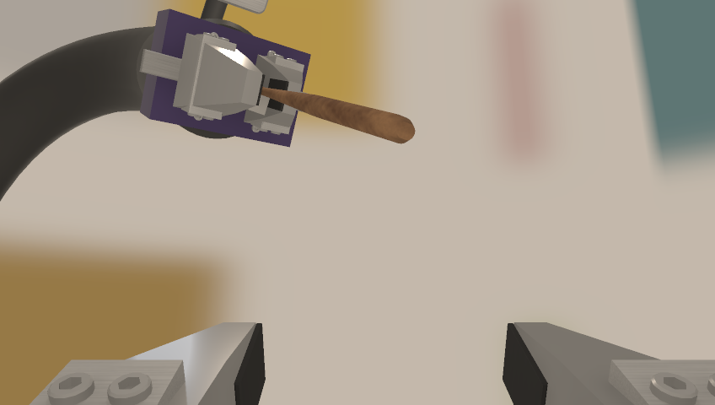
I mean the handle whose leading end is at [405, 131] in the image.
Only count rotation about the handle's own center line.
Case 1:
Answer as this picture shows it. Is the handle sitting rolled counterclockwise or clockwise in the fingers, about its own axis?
clockwise
